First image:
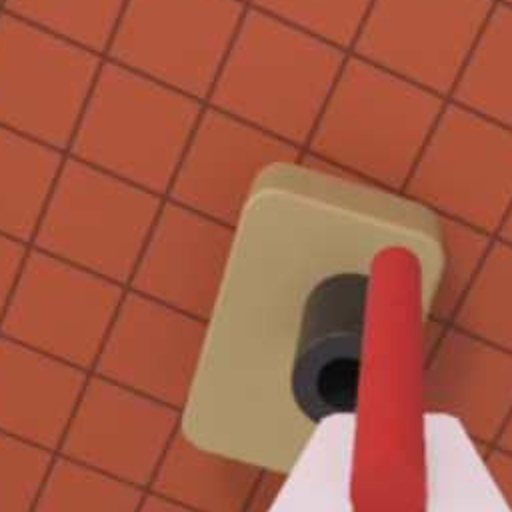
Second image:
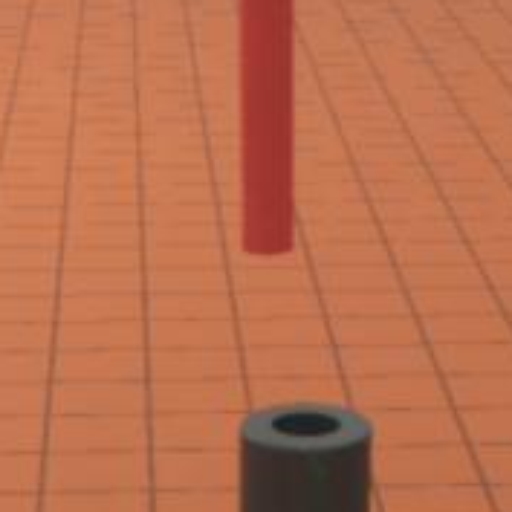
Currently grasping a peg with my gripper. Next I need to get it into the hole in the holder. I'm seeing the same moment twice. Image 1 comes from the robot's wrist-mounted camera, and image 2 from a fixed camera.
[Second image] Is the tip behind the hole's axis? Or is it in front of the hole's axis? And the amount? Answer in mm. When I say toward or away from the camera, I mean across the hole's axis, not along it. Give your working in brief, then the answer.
The second image: tip at x=267, y=247, hole at x=305, y=424
The first image: tip at x=395, y=270, hole at x=345, y=383
Let g be the gap along the axis, d the offset away from the second image's camera, and s the offset to the right in the second image
s ≈ -6.1 mm
In the second image it looks 27.8 mm out along the axis: 0.94 g + 0.35 d = 27.8
In the first image it looks -18.8 mm out along the axis: 0.41 g - 0.83 d + 0.38 s = -18.8
Solving: g = 18.7 mm, d = 29.1 mm
So: Behind, 29.1 mm
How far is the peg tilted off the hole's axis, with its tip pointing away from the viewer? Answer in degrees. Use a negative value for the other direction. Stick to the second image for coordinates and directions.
0
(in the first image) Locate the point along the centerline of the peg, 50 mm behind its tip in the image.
x=390, y=401
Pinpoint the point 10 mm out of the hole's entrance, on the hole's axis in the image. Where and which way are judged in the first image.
x=343, y=406
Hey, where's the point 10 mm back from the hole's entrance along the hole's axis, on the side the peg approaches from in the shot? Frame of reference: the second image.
x=306, y=360
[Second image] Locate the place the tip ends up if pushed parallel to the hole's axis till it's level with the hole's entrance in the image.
x=267, y=361
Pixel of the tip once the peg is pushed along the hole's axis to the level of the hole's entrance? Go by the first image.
x=395, y=235
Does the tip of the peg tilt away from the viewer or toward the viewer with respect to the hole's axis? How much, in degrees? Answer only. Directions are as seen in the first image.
0°
